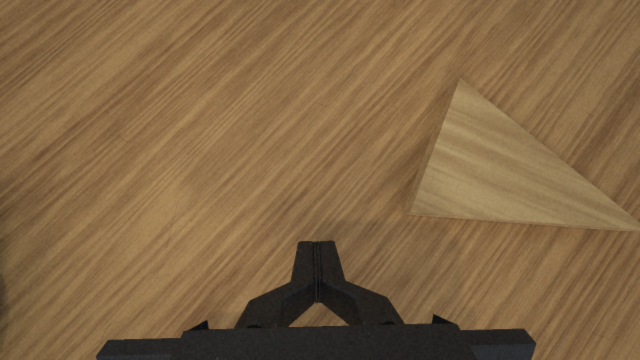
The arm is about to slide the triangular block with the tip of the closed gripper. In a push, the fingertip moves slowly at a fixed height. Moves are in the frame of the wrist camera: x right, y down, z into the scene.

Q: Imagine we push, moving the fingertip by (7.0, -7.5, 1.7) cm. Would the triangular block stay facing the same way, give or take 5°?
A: No.

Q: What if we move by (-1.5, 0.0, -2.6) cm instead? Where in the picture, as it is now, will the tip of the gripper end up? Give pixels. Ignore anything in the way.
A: (275, 268)
